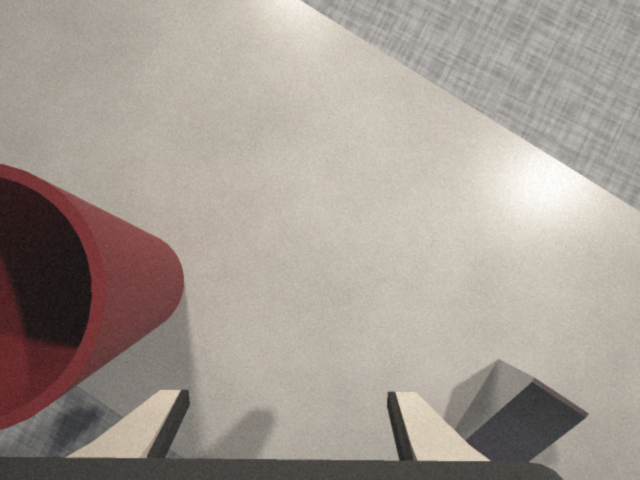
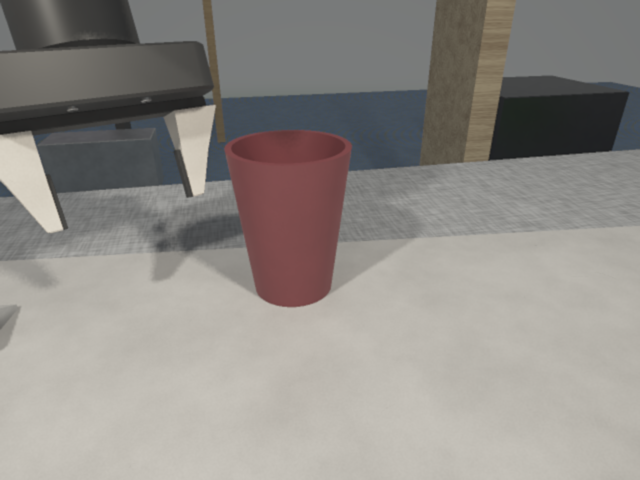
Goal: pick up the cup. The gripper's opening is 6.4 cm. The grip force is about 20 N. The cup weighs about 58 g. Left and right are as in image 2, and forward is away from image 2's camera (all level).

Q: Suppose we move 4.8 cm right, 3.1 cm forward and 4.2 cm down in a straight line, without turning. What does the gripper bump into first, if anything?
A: The cup
